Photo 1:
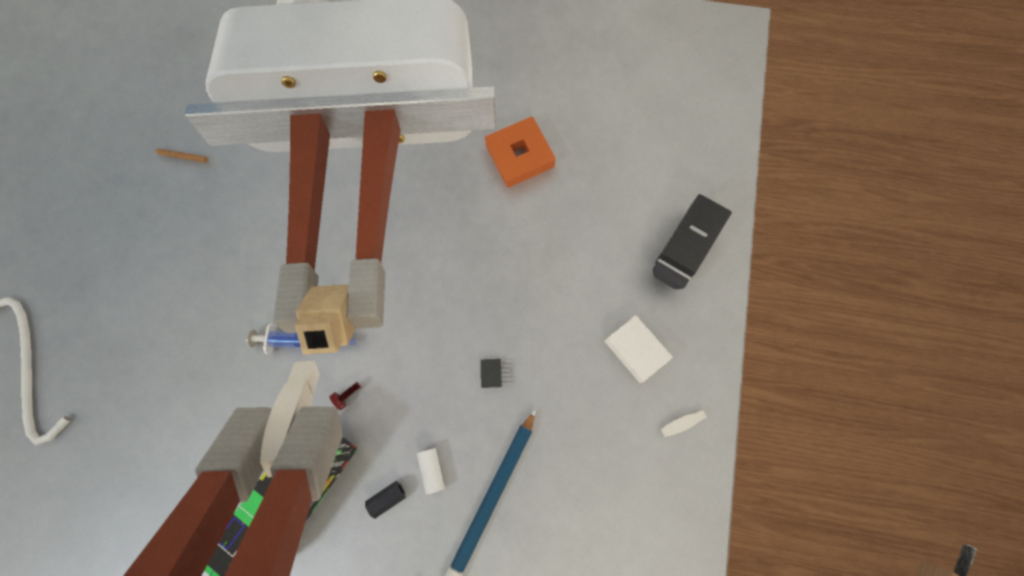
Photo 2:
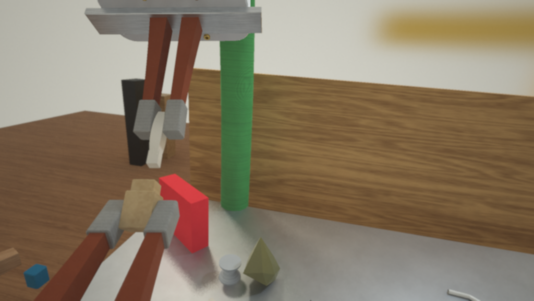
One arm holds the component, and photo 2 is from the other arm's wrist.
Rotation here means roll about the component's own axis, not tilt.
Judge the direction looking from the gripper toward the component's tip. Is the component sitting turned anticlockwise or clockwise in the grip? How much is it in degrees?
Anticlockwise, 4°
